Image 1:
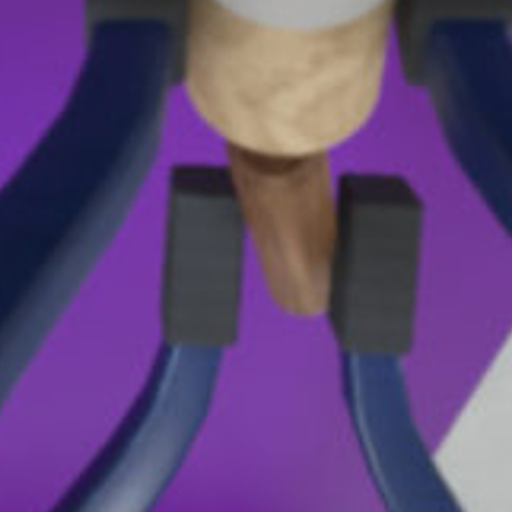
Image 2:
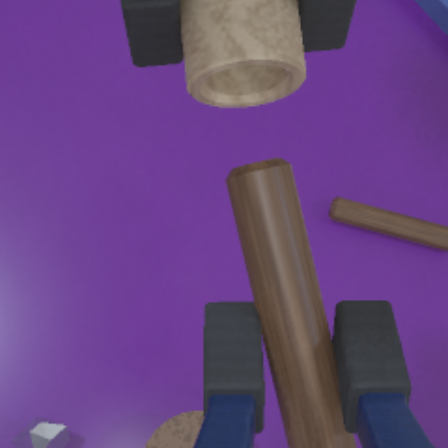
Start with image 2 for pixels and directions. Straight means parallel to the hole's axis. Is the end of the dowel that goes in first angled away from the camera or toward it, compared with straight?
toward

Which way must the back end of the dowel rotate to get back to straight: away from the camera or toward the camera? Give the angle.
Toward the camera, 15°

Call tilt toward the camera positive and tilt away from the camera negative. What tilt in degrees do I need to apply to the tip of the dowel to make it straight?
-15°

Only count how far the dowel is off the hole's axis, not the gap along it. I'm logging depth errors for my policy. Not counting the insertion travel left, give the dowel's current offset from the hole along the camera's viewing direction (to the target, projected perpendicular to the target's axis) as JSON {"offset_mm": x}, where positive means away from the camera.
{"offset_mm": 0.8}

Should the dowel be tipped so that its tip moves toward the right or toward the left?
Its tip should move toward the right.
